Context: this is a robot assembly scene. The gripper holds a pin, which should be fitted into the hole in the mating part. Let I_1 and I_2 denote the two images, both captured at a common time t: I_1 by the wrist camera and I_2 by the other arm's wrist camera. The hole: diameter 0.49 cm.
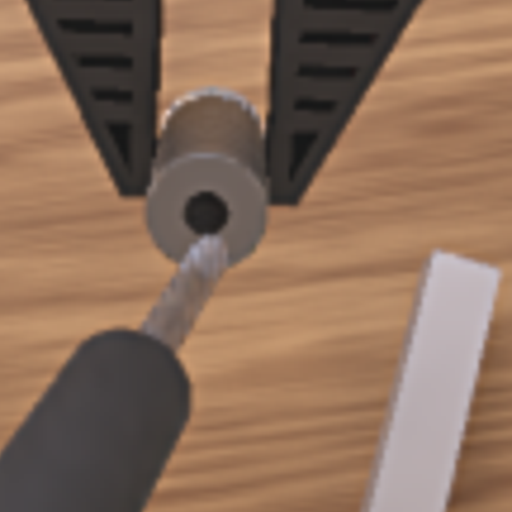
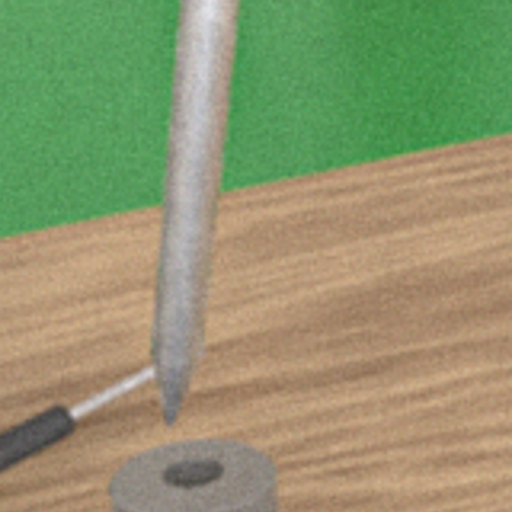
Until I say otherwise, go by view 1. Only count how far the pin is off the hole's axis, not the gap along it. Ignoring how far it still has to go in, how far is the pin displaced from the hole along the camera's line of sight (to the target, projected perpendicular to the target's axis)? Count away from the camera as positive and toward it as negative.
+1 mm
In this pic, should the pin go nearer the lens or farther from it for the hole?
Nearer
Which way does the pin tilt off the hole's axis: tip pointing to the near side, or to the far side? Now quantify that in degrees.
1° to the near side
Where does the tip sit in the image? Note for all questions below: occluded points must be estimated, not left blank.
[220, 238]
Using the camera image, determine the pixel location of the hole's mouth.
[205, 214]
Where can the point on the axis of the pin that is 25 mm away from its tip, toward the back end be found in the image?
[168, 324]
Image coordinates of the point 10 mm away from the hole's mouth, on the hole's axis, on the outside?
[203, 242]
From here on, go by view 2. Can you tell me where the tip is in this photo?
[169, 425]
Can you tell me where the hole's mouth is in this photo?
[193, 472]
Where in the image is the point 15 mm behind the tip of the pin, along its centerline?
[187, 241]
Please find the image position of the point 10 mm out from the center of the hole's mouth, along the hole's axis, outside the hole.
[182, 353]
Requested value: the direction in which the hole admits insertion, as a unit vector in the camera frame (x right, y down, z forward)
[0.04, 0.95, 0.31]
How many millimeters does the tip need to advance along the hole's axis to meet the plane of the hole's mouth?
3 mm
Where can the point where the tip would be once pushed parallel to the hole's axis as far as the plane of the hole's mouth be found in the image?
[173, 465]
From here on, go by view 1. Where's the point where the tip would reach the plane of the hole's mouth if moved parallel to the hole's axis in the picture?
[221, 228]
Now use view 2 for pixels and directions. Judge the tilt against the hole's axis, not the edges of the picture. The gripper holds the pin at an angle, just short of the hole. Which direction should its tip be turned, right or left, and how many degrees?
Right, 10 degrees
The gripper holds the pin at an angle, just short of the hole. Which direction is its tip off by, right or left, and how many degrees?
Left, 10 degrees
